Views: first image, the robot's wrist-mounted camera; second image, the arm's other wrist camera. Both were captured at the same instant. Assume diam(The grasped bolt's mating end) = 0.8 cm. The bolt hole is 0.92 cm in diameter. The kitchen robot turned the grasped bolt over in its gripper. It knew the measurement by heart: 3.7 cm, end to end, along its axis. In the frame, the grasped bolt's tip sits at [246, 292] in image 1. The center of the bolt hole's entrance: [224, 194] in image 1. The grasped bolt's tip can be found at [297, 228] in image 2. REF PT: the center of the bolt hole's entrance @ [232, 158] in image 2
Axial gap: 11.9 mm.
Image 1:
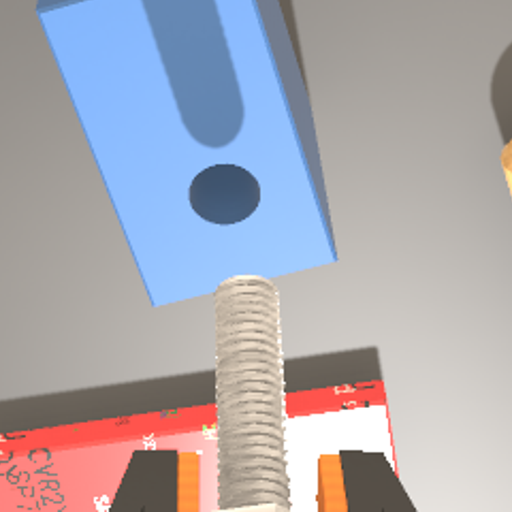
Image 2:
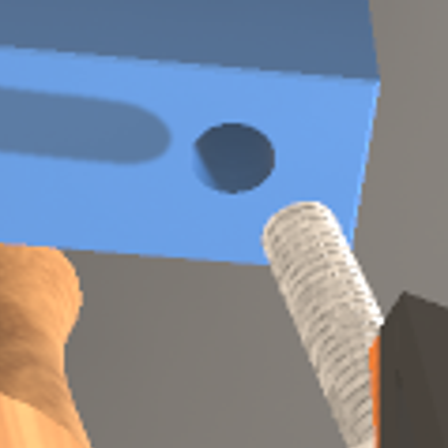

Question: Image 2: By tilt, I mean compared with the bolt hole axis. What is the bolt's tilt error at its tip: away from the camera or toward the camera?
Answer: The tip is off by 8° toward the camera.
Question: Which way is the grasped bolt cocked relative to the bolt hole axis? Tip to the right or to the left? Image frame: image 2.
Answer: Left
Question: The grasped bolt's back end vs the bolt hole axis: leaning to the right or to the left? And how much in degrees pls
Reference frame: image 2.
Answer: 16° right
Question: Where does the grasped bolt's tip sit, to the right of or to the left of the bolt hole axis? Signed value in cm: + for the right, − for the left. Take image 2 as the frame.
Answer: 0.67
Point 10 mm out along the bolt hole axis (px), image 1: [226, 240]
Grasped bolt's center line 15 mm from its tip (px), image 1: [250, 404]
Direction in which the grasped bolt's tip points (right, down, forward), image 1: [0.00, -0.68, 0.74]
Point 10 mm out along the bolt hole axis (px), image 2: [231, 215]
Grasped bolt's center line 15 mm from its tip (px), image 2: [347, 339]
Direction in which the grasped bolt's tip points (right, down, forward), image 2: [-0.31, -0.49, 0.81]
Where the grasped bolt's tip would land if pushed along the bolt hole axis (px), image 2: [294, 160]
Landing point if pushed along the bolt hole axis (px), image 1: [242, 235]
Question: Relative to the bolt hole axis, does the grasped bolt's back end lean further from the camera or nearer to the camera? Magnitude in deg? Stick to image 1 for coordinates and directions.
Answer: 18° further
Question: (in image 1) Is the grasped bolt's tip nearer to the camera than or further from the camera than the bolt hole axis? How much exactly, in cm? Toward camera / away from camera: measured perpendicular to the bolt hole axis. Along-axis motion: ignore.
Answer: 0.63 cm further
